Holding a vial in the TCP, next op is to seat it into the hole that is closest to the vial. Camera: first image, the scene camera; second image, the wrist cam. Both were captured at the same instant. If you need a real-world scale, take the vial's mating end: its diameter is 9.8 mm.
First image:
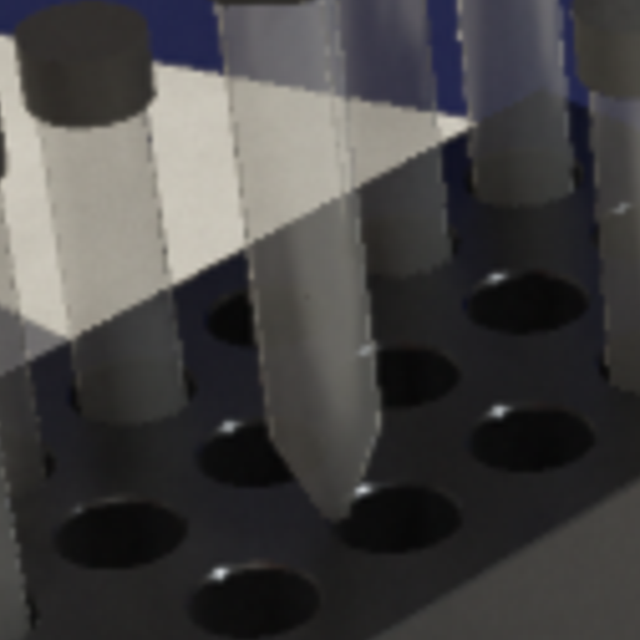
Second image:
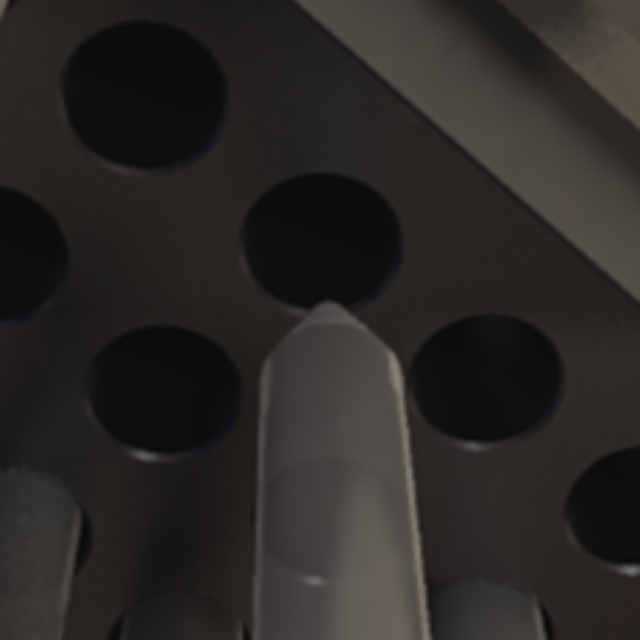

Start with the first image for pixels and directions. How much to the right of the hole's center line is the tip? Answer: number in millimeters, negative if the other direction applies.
-5.4
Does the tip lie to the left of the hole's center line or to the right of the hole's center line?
left
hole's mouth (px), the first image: (395, 516)
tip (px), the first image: (334, 512)
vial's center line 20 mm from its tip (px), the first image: (312, 315)
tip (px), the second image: (328, 316)
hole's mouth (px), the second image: (320, 246)
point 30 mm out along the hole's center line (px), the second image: (330, 505)
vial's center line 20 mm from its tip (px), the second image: (335, 484)
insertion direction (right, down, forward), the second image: [-0.03, -0.35, 0.94]
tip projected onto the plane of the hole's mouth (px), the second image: (328, 309)
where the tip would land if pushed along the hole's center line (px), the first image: (335, 522)
